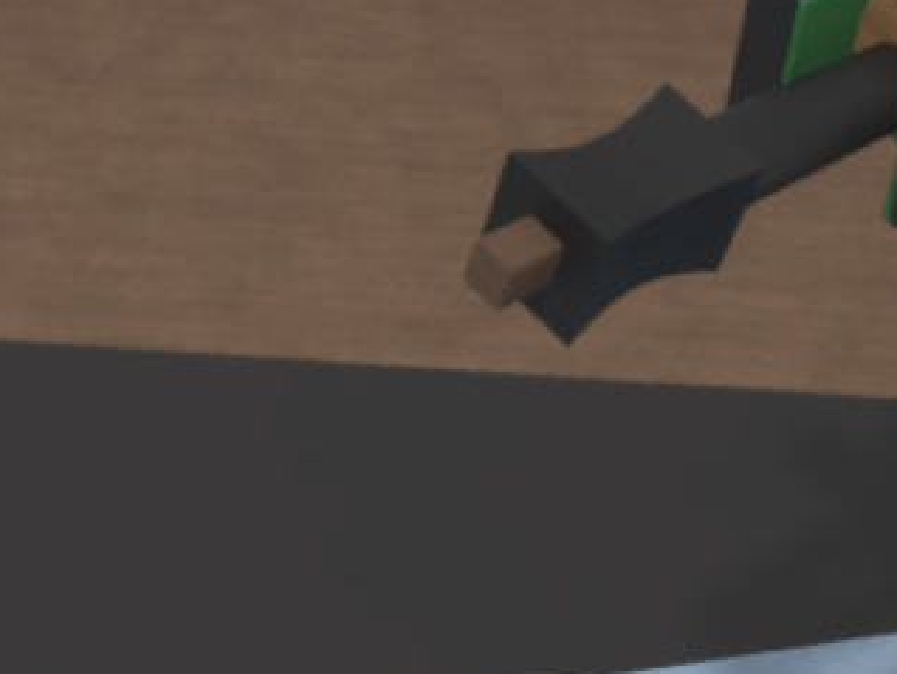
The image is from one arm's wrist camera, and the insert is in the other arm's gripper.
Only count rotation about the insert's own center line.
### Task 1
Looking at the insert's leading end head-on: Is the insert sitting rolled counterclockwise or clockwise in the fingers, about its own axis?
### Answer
Clockwise
